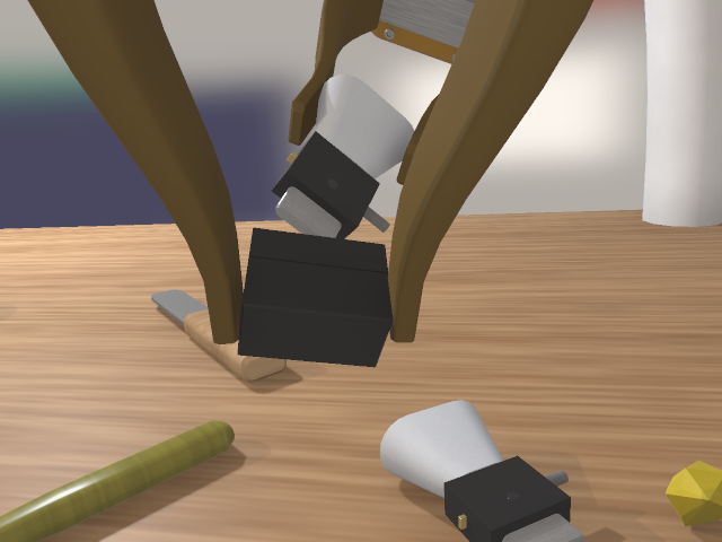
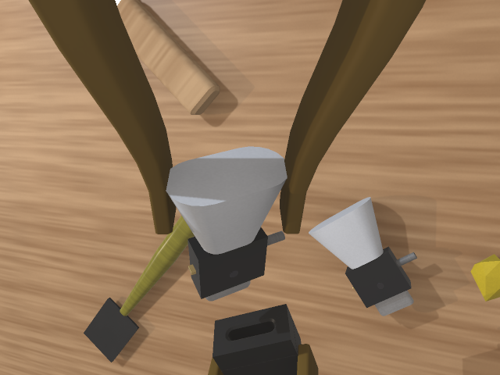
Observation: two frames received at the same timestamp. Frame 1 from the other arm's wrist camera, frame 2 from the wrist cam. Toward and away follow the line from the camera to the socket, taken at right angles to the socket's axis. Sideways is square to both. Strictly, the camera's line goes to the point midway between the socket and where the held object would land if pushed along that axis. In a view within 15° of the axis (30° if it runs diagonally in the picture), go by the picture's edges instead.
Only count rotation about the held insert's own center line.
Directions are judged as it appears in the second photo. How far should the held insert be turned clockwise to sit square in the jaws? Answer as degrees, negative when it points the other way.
24.0

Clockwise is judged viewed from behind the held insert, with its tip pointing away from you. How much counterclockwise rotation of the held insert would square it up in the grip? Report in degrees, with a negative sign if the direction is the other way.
-24.0
